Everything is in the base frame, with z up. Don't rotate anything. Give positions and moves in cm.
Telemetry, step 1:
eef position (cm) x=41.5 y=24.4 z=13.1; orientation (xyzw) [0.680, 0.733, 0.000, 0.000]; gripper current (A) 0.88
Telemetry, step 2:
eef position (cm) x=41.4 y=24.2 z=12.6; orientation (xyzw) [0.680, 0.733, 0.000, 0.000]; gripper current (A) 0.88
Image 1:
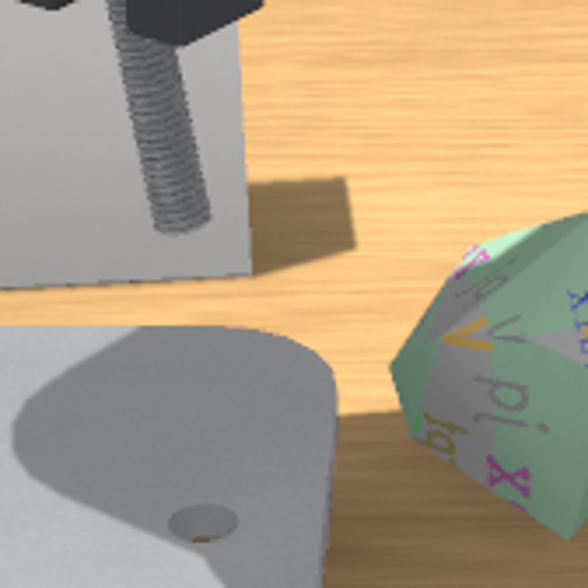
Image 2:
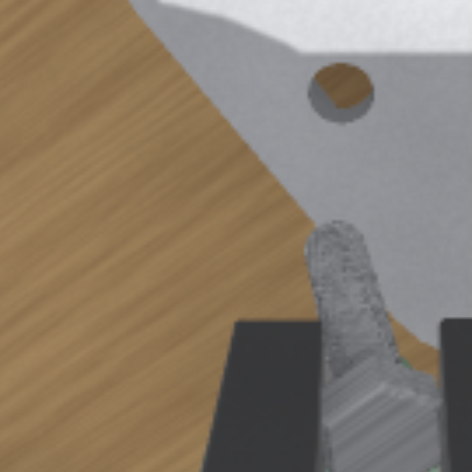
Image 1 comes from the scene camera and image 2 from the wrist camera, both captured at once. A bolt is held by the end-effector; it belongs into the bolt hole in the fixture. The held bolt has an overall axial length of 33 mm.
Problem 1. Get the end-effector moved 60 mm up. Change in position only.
x=0.0 y=0.0 z=6.0

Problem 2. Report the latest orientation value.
[0.680, 0.733, 0.000, 0.000]
